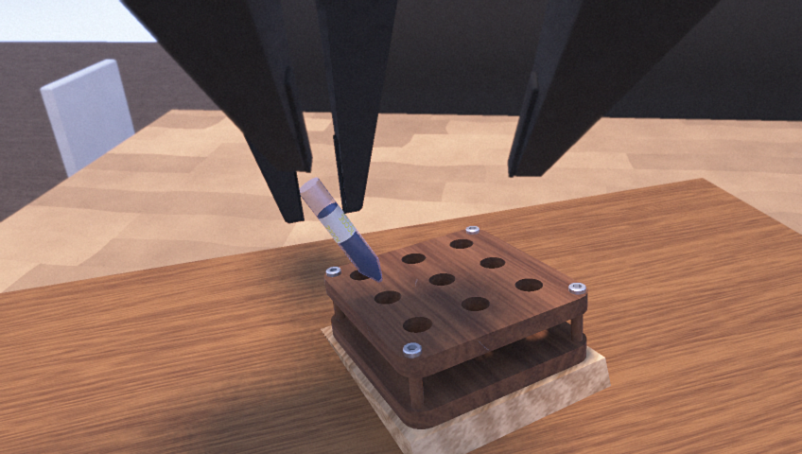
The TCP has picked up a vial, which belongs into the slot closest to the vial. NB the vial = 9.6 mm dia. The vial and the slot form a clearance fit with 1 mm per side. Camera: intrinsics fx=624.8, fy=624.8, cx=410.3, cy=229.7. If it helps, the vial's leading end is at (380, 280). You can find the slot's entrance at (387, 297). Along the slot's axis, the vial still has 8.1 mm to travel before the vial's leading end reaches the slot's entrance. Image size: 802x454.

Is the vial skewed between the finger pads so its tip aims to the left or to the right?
Right
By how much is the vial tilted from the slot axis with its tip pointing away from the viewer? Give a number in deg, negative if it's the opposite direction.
4
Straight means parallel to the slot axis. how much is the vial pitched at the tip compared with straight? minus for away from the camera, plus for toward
-4°
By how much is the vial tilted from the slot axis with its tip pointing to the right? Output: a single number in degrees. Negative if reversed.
27
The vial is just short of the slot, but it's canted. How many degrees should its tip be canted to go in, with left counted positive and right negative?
+27°
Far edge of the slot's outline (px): (386, 290)
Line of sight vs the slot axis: 61 deg
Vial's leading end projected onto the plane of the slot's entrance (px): (382, 297)
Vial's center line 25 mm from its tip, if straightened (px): (373, 224)
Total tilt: 27 deg
